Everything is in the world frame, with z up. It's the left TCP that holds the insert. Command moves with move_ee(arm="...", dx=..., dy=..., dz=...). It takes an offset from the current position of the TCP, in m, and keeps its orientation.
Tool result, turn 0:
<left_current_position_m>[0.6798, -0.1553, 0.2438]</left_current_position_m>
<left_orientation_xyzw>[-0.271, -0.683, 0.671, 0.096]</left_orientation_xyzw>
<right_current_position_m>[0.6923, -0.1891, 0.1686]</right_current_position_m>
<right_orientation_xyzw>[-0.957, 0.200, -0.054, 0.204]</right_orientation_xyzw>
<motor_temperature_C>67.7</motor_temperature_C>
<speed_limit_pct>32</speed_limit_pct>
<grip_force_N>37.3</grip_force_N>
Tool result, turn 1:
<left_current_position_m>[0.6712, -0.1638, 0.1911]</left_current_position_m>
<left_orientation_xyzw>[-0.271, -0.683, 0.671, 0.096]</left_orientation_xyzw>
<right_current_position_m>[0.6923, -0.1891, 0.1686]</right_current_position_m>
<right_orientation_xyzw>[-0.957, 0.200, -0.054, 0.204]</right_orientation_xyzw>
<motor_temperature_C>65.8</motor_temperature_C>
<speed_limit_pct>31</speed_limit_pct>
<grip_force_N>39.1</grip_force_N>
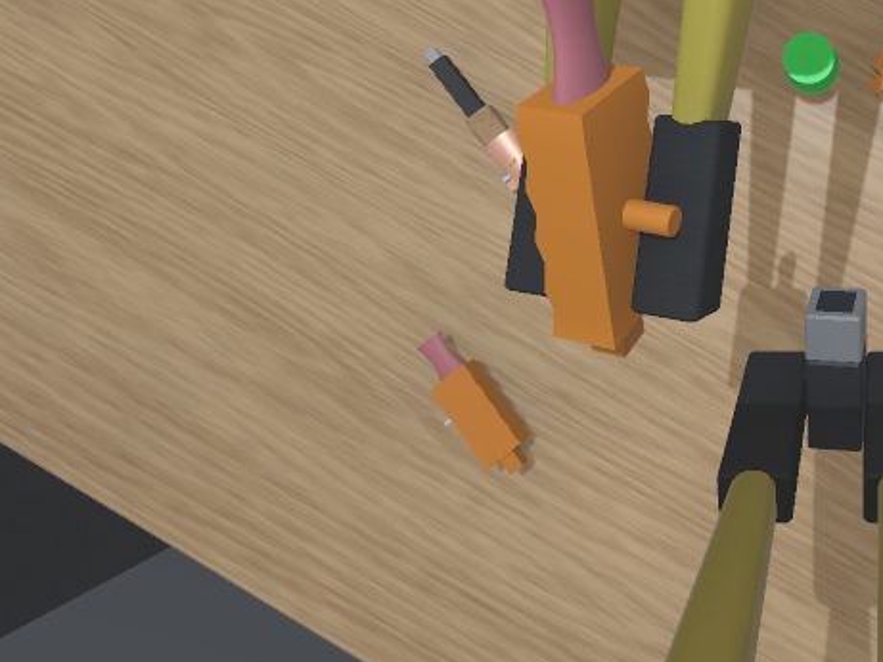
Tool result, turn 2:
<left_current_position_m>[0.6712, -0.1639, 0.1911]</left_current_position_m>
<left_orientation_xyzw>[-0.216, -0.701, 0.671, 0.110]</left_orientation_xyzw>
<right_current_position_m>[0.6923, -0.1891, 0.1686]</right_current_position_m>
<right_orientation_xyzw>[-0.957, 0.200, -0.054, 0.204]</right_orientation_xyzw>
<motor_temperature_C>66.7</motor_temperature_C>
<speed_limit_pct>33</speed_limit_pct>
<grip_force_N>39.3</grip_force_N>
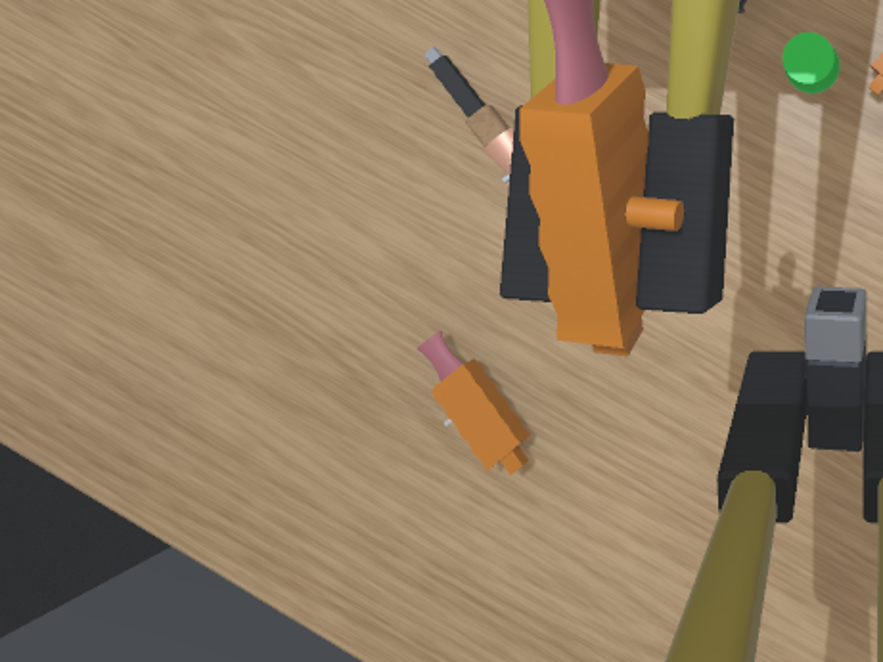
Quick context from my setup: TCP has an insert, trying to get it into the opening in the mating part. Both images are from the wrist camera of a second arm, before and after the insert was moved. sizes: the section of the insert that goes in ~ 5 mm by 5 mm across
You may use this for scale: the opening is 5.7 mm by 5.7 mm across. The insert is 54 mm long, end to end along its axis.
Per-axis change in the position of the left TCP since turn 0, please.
[-0.0086, -0.0086, -0.0527]
